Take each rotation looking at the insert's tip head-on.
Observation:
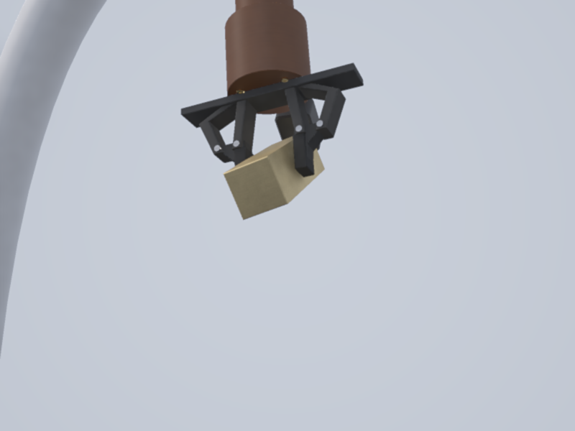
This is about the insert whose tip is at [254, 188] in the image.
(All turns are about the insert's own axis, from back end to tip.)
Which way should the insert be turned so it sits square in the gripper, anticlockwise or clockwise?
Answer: Clockwise
